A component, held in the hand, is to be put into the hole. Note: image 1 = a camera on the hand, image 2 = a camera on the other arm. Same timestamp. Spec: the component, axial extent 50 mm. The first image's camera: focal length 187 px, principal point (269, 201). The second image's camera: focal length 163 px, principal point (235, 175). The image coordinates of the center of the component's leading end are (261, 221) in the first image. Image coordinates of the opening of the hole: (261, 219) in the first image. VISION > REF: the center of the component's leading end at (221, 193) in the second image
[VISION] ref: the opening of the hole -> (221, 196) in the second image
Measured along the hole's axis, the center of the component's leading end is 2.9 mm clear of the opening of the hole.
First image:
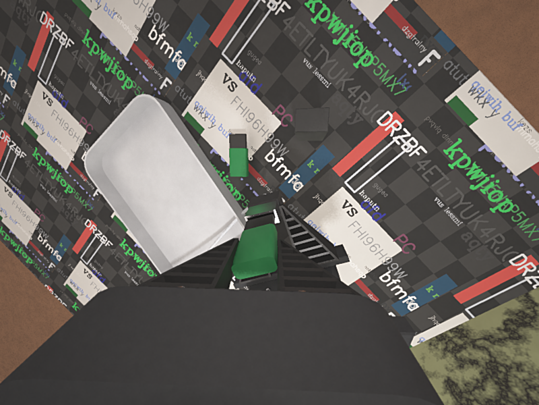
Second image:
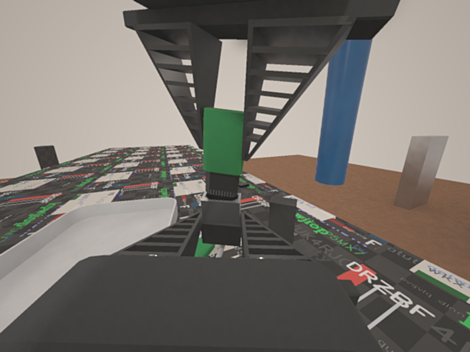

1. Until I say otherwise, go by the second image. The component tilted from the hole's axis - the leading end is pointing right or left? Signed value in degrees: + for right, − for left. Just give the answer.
-5
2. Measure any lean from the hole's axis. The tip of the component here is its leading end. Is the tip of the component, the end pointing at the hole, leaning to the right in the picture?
No
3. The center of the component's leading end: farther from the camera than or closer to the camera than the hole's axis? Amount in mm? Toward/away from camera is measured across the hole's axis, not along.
0.1 mm closer
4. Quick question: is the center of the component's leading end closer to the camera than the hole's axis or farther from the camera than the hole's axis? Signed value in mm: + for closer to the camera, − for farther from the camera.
0.1
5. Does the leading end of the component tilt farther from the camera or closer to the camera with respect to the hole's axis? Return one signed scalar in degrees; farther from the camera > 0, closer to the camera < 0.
1
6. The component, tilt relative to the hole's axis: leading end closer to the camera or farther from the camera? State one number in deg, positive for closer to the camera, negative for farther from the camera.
-1
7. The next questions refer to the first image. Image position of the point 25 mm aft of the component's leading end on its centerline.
(258, 239)
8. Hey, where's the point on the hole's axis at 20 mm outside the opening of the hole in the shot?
(257, 233)
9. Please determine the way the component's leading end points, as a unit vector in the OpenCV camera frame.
[0.03, -0.36, 0.93]
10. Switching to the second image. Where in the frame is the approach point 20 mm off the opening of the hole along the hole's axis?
(220, 169)
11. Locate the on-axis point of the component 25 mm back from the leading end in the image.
(224, 157)
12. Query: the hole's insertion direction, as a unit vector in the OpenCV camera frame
[-0.01, 0.89, 0.45]
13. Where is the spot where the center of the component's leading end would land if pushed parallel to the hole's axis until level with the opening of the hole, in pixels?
(221, 196)
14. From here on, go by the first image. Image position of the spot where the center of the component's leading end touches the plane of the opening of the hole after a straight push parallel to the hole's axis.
(261, 219)
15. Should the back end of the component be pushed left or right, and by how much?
Left, 4°
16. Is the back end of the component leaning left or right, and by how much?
Right, 4°
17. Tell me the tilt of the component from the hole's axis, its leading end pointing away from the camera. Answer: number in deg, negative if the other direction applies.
3
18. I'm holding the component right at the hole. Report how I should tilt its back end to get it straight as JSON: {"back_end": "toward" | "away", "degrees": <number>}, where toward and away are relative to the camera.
{"back_end": "away", "degrees": 3}
